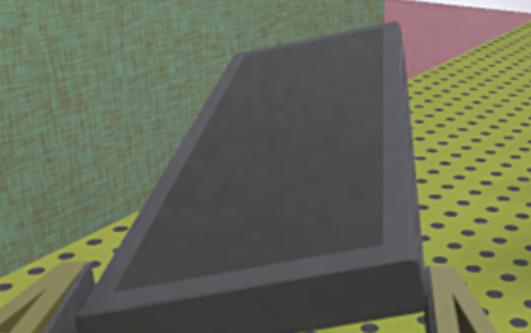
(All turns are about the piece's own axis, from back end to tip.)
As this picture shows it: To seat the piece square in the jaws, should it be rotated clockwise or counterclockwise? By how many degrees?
Clockwise, 12 degrees

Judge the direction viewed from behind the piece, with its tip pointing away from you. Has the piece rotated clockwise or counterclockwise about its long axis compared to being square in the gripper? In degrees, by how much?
Counterclockwise, 12 degrees

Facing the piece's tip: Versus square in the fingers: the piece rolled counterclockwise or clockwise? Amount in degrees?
Clockwise, 12 degrees

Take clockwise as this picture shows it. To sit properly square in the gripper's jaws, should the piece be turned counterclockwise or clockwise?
Clockwise
